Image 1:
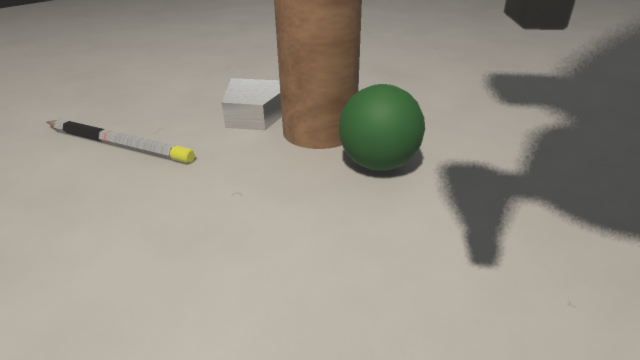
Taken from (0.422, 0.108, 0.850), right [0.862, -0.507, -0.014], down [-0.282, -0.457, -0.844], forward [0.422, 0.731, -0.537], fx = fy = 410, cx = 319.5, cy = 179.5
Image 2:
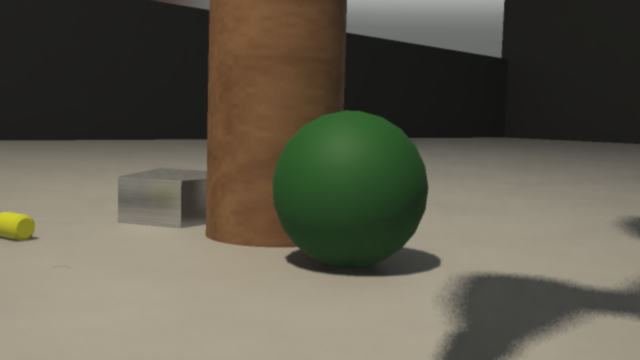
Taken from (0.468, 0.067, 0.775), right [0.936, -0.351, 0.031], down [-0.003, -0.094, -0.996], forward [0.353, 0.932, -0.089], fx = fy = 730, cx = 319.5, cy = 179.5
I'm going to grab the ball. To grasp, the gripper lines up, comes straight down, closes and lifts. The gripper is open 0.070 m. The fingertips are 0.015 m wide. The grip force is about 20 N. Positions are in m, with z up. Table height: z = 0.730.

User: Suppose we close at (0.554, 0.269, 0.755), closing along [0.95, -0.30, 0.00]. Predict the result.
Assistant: It's held firmly, and lifts cleanly.
